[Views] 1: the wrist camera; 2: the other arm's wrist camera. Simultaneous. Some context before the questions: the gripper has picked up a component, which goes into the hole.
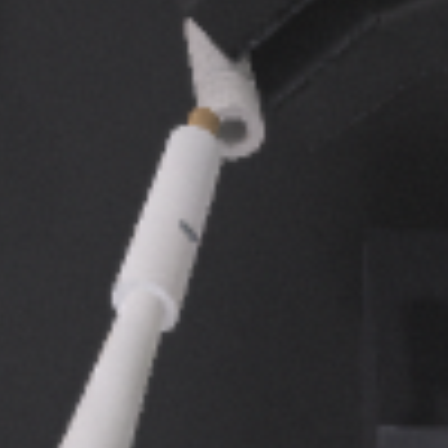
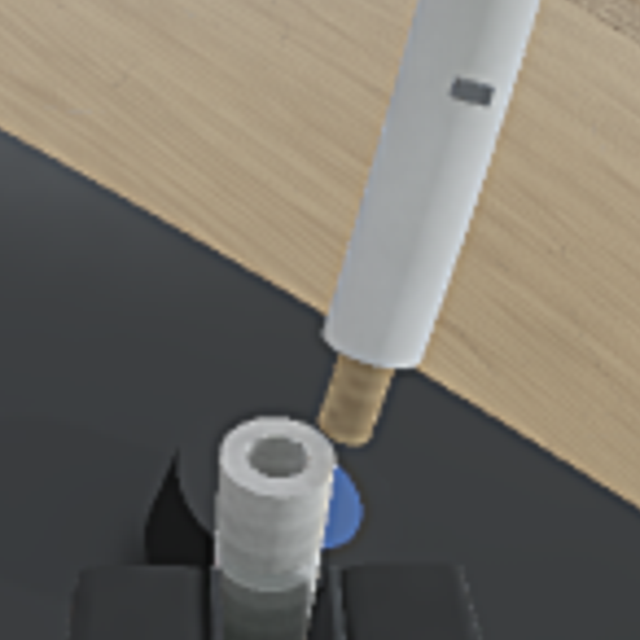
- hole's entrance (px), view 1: [233, 132]
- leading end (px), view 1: [205, 120]
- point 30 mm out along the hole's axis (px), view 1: [260, 310]
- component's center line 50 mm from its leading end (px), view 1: [101, 431]
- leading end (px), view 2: [343, 430]
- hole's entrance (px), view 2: [277, 455]
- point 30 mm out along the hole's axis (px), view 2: [317, 11]
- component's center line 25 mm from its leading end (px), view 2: [460, 63]
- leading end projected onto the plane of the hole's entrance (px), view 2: [341, 445]
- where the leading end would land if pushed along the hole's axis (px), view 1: [204, 113]
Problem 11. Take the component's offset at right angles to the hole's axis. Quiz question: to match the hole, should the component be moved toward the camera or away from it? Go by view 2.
Toward it
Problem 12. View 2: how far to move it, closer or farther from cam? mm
closer, 2 mm
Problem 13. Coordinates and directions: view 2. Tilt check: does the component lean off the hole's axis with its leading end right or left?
left
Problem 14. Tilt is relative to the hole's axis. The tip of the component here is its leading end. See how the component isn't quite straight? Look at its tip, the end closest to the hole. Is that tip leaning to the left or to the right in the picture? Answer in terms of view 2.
Left
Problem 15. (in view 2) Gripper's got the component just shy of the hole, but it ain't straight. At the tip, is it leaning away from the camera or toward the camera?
Toward
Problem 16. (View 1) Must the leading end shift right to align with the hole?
yes
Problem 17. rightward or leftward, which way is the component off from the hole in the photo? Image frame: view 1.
leftward
